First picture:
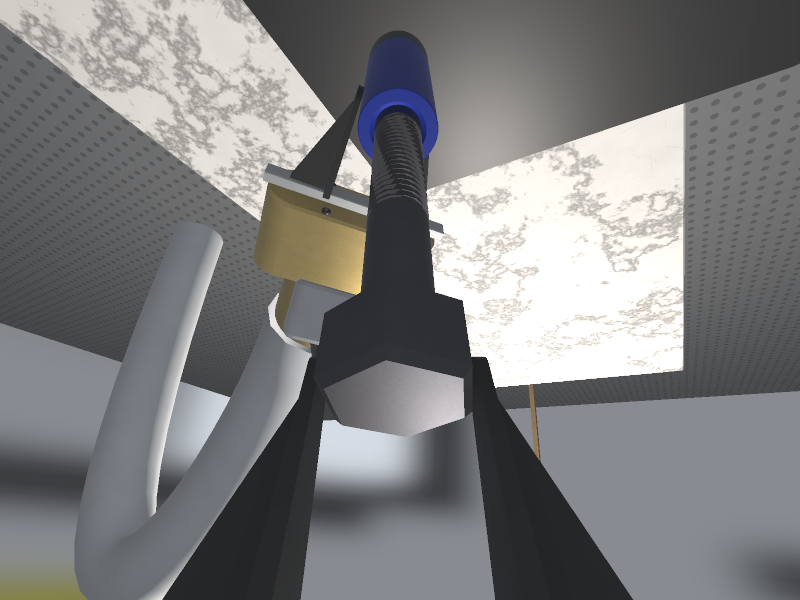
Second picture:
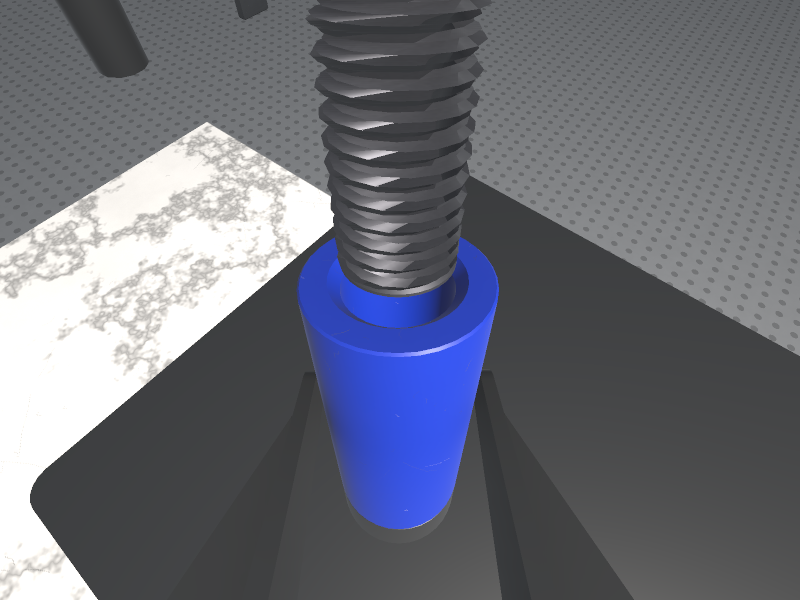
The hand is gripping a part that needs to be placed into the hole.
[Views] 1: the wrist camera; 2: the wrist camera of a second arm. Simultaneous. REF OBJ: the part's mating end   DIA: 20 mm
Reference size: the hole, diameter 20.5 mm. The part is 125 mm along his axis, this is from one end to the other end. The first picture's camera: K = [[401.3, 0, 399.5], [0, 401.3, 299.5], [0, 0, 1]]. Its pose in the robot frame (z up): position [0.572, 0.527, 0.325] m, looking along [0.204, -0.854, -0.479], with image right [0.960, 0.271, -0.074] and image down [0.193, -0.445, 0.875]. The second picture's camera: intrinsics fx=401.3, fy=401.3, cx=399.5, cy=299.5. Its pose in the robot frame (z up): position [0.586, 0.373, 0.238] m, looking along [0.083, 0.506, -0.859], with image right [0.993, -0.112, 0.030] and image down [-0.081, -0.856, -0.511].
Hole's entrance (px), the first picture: (398, 131)
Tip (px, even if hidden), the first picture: (398, 135)
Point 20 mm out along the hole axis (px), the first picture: (397, 153)
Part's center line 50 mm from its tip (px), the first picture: (397, 201)
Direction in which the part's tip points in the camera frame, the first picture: [0.00, -0.72, 0.69]
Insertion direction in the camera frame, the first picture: [0.00, -0.72, 0.69]
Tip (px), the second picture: (398, 260)
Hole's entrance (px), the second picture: (397, 276)
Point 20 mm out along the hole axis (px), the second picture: (397, 166)
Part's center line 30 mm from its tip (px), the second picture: (397, 53)
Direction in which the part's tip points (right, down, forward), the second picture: [0.00, 0.72, 0.69]
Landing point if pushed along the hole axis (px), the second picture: (398, 276)
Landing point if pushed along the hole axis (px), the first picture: (398, 131)
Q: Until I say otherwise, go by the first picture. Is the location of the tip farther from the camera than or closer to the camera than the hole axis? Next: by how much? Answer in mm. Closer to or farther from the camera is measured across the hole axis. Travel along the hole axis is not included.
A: Farther, 0.1 mm
